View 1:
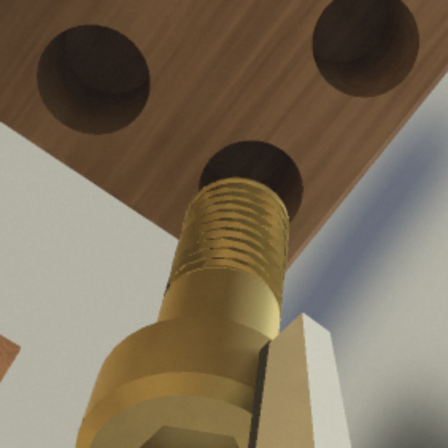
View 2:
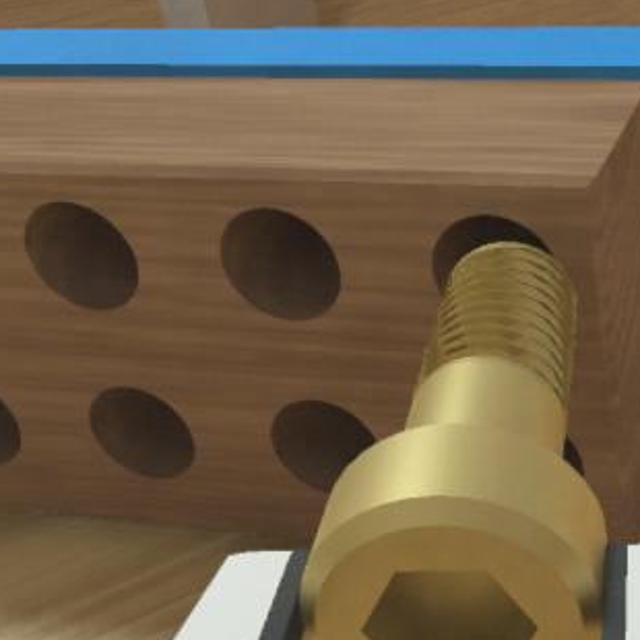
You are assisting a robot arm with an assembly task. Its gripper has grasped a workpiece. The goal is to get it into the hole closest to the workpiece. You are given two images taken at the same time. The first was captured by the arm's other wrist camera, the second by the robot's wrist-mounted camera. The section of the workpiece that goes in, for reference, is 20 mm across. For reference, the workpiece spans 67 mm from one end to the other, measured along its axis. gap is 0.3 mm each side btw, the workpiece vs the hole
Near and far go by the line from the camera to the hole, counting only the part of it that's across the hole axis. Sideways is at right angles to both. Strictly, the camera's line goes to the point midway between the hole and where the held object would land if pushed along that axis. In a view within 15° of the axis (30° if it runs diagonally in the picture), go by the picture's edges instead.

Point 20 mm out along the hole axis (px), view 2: (451, 345)
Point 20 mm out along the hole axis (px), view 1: (255, 225)
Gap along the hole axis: 6.9 mm

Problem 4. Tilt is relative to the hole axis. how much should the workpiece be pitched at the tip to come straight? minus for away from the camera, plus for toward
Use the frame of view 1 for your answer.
-9°
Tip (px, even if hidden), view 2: (511, 298)
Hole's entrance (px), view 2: (495, 275)

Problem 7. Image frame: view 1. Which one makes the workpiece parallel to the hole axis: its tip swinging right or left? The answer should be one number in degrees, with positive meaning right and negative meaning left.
-8

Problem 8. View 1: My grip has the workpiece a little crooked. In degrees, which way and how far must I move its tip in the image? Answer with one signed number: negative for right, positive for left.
8°
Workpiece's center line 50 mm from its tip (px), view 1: (206, 389)

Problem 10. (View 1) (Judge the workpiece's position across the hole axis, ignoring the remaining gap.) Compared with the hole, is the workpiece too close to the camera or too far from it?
Too far

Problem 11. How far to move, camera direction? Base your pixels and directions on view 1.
3.5 mm toward the camera.
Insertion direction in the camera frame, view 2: [0.22, -0.51, 0.83]
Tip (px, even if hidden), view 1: (238, 220)
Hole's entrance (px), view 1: (251, 190)
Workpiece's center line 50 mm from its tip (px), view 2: (470, 518)
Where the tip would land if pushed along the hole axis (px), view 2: (524, 275)
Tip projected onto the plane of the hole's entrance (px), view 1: (237, 209)

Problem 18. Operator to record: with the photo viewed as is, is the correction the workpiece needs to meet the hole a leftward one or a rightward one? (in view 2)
Leftward

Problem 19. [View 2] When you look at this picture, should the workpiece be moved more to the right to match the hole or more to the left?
left

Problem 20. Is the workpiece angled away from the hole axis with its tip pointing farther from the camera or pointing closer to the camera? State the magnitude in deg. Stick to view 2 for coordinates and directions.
Farther, 7 degrees

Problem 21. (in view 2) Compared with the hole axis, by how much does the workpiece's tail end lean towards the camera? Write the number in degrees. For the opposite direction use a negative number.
7
